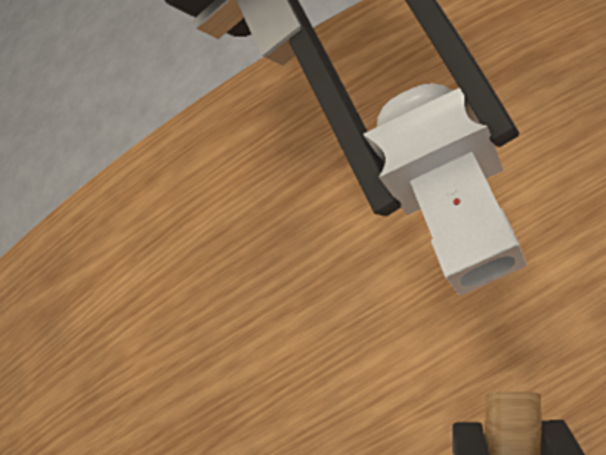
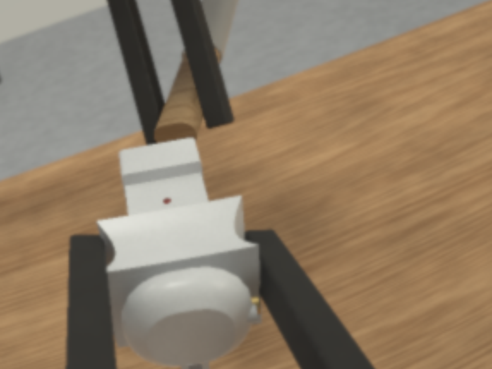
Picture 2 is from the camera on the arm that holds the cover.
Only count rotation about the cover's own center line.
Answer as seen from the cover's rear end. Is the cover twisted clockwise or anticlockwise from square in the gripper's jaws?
anticlockwise
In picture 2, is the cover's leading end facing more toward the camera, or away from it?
away
